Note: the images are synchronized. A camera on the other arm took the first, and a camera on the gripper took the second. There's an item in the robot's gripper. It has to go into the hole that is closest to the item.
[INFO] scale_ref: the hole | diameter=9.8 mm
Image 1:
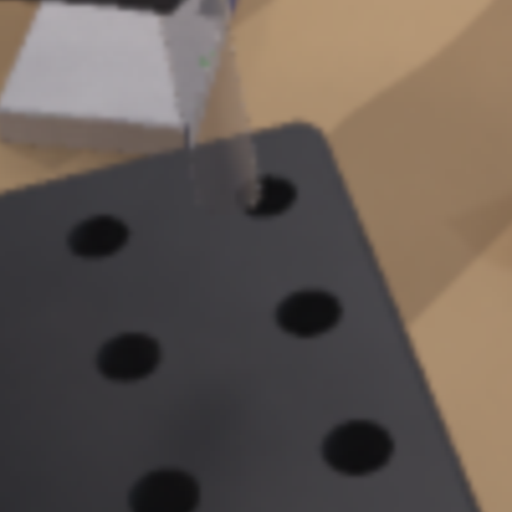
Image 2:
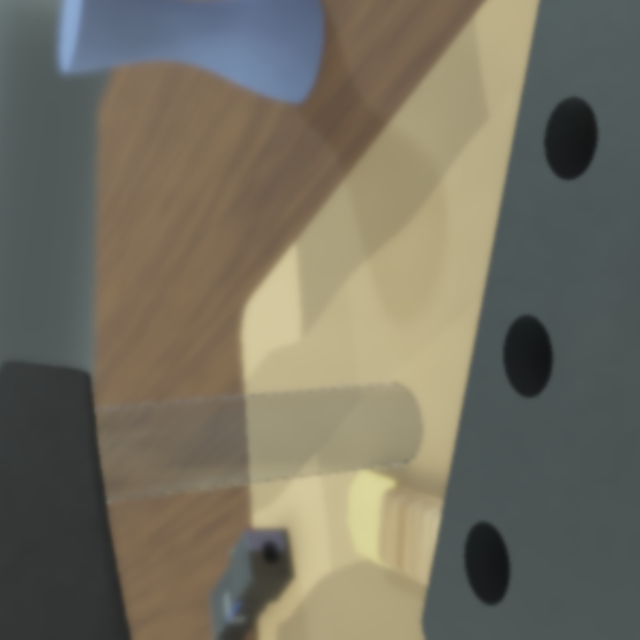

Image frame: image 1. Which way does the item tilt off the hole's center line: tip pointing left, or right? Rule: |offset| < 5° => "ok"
ok

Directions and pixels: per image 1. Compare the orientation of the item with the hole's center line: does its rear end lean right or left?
left

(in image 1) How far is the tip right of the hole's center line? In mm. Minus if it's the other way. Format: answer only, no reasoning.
-9

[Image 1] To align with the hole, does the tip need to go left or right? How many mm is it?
right, 9 mm

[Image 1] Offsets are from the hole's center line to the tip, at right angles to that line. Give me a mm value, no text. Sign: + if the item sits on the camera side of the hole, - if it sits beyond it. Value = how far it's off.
-4

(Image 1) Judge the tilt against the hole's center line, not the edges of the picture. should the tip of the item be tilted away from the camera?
yes

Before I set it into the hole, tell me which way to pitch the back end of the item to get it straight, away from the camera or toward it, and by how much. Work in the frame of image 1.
Toward the camera by 4°
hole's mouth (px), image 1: (308, 312)
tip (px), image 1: (230, 198)
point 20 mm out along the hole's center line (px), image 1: (295, 210)
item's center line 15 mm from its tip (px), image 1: (212, 109)
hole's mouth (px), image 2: (527, 356)
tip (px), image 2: (403, 422)
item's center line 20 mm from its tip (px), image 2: (232, 440)
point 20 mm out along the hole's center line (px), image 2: (381, 353)
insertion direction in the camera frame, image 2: [0.91, 0.09, 0.41]
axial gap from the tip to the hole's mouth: 21 mm
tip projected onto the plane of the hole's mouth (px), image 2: (560, 420)
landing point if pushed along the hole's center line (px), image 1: (247, 303)
